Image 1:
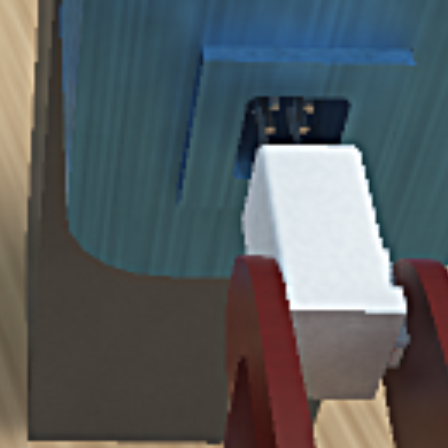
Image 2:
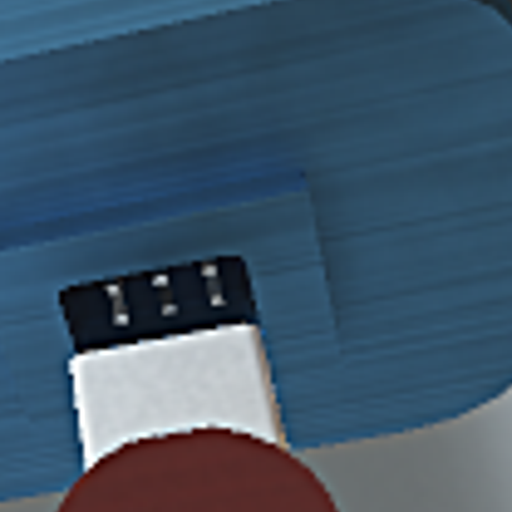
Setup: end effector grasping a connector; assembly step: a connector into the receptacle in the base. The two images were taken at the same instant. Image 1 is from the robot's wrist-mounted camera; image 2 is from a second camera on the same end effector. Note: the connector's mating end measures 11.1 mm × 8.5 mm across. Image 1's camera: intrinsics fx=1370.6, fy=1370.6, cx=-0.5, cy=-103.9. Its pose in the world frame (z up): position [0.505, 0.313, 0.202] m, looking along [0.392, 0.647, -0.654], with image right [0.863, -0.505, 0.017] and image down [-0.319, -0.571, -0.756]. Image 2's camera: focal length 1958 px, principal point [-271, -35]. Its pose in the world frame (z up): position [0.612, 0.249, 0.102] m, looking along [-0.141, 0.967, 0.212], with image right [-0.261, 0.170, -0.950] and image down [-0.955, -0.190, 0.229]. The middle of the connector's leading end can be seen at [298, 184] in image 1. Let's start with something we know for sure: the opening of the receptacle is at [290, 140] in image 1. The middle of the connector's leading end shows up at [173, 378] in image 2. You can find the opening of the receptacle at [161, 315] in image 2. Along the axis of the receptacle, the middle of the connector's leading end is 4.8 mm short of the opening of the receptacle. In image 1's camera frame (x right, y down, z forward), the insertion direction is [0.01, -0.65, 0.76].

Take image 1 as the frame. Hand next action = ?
It's lined up and straight, so push it straight in.

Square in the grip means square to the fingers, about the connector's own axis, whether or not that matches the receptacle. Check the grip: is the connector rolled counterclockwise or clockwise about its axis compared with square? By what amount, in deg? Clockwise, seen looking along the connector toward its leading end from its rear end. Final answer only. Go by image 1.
0.0°

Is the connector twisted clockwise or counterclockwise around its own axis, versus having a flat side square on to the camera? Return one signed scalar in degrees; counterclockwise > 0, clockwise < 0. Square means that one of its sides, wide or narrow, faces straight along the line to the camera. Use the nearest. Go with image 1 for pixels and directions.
-15.5
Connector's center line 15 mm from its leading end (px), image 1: [328, 342]
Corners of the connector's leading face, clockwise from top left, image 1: [257, 141], [360, 143], [336, 224], [240, 222]
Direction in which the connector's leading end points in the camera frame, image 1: [0.01, -0.65, 0.76]
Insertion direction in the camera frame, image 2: [0.01, -0.65, 0.76]
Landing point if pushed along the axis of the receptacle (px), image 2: [161, 315]
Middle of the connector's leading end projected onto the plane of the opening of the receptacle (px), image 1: [290, 140]
